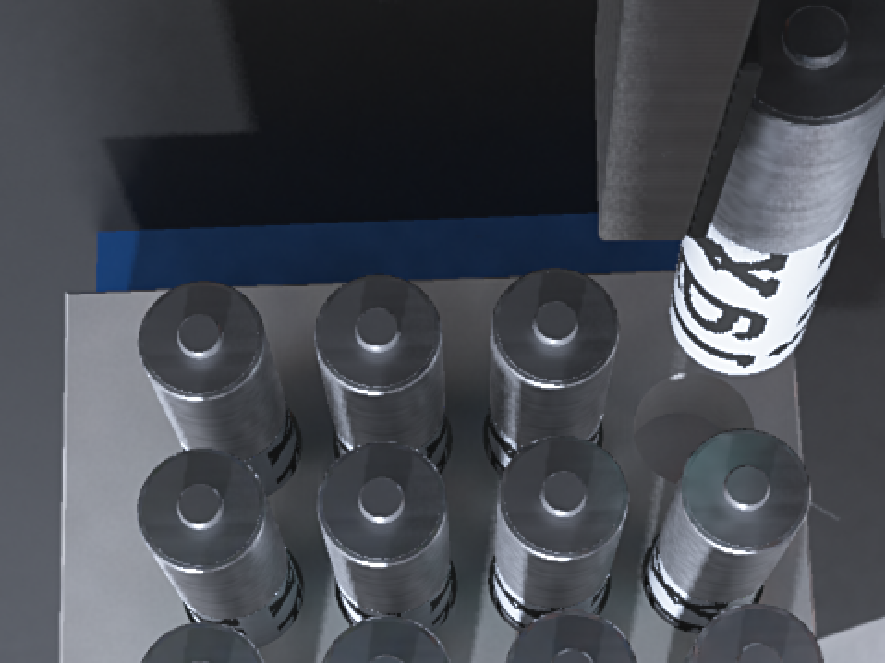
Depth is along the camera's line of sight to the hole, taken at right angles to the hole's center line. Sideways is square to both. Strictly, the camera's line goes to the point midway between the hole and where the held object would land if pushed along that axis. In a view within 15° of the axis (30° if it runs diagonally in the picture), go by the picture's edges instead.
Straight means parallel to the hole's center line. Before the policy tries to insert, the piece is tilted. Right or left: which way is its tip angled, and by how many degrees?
Right, 2 degrees
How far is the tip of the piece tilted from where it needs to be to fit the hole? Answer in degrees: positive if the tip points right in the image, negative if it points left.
+2°
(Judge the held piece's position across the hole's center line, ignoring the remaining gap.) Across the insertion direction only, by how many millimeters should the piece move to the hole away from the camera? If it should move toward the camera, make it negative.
+3 mm
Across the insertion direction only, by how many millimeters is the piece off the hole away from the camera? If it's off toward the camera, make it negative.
-3 mm
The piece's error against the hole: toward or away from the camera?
Toward
